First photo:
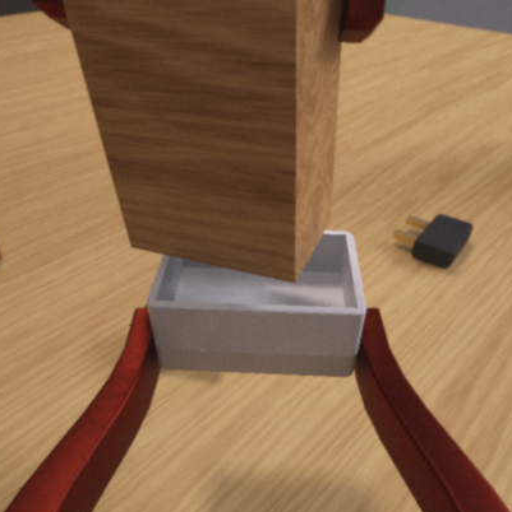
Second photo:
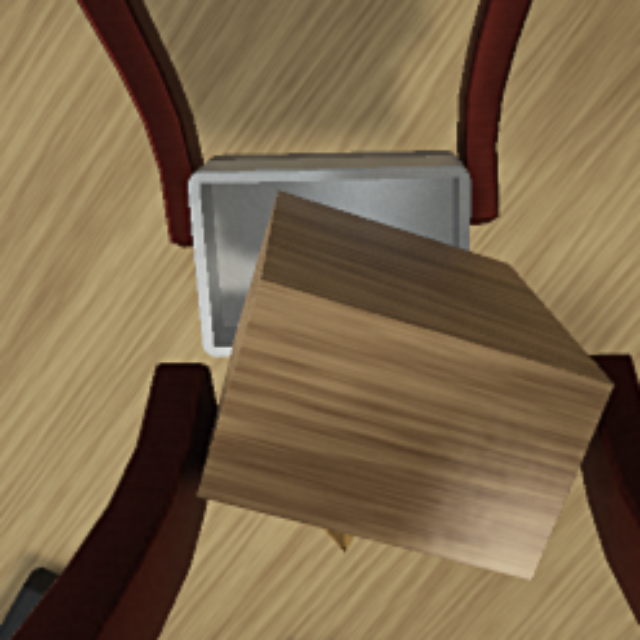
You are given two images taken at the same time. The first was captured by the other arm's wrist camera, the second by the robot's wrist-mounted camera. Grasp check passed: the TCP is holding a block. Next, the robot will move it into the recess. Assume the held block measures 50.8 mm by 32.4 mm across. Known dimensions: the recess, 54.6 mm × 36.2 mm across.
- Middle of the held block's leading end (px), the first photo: (232, 233)
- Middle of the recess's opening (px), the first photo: (258, 264)
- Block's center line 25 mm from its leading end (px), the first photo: (224, 153)
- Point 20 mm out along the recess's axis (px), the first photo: (259, 204)
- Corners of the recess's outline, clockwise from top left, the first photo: (178, 229), (346, 234), (357, 308), (154, 300)
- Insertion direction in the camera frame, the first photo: [0.00, 0.75, 0.66]
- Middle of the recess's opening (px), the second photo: (333, 264)
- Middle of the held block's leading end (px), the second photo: (372, 299)
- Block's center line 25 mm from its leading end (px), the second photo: (380, 335)
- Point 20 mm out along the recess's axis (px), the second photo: (330, 289)
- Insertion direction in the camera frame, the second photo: [-0.05, -0.34, 0.94]
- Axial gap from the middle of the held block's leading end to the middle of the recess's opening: 6.4 mm
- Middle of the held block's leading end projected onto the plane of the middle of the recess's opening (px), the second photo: (372, 291)
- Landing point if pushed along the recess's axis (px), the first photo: (233, 251)
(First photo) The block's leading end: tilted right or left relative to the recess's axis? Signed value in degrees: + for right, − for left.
3
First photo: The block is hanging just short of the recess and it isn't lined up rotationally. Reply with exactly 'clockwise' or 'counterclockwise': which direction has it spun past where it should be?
clockwise
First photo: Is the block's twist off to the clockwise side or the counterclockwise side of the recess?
clockwise
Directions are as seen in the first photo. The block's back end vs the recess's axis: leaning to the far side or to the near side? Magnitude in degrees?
1° to the near side
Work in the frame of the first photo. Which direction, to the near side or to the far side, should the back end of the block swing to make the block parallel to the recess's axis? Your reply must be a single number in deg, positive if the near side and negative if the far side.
-1
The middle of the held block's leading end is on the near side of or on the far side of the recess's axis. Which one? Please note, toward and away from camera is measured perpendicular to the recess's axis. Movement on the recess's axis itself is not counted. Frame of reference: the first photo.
Far side
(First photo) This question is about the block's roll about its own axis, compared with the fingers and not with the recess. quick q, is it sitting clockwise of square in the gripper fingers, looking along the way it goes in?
yes
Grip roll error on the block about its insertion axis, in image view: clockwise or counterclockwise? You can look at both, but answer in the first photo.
clockwise
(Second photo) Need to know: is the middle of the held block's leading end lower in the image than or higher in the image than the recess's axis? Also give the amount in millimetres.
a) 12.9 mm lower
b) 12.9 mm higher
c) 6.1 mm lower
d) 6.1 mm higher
c
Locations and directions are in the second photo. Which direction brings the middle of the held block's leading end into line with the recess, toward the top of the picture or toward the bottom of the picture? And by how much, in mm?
6.1 mm up
